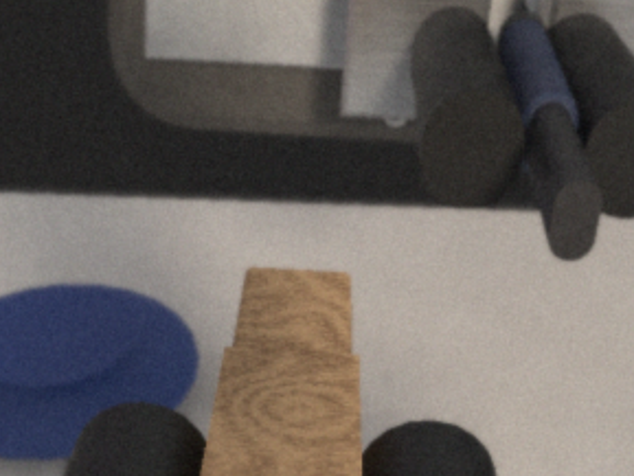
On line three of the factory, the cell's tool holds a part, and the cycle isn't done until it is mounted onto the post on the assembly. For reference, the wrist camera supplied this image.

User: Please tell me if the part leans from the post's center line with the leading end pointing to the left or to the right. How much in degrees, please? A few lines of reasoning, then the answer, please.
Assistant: Leading end at [294, 334]
30 mm back along its center line: [284, 458]
If it were straight, that would be at [270, 456]
The difference has a component of 14.2 px to the right
At about 10.36 px/mm, that's 14.2 / 10.36 = 1.4 mm
Its tail end leans asin(1.4 / 30) = 3° that way, so its leading end points to the left
Answer: left, 3°
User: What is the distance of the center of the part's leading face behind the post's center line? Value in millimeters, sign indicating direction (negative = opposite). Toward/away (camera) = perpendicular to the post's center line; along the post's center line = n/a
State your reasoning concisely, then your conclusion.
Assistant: Leading end at [294, 334], post at [574, 221]
Gap along the axis ≈ 3.2 mm
Pushed straight on, it lands at [296, 323]
Its miss has a component of 83.8 px away from the viewer
Scale that way ≈ 8.5 px/mm
Offset = 83.8 / 8.5 = 9.9 mm
Answer: 9.9
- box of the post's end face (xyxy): [548, 181, 602, 260]
